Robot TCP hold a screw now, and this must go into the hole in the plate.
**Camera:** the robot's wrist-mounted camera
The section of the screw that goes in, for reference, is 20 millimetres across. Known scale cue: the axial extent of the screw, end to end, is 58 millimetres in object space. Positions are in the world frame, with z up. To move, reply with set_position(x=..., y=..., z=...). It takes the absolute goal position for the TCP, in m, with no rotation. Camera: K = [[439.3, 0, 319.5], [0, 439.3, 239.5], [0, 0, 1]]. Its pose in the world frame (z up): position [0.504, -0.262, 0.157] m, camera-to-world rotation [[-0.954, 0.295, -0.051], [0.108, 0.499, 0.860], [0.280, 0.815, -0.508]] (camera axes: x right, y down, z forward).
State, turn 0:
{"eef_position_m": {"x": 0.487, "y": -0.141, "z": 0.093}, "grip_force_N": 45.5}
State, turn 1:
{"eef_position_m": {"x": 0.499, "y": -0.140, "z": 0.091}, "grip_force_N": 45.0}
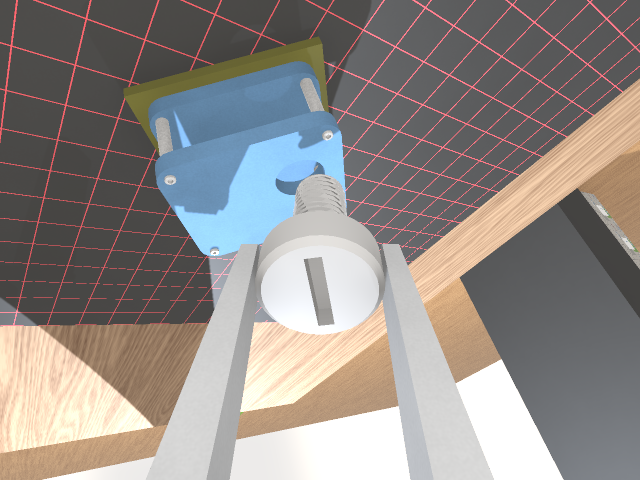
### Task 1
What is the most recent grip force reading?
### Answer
45.0 N
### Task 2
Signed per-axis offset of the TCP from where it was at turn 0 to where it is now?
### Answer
{"x": 0.012, "y": 0.001, "z": -0.002}
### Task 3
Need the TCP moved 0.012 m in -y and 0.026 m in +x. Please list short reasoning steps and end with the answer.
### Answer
Now at {"x": 0.499, "y": -0.140, "z": 0.091}
Move by {"x": 0.026, "y": -0.012, "z": 0.000}
x: 0.499 + 0.026 = 0.525
y: -0.140 - 0.012 = -0.152
z: 0.091 + 0.000 = 0.091
So: set_position(x=0.525, y=-0.152, z=0.091)
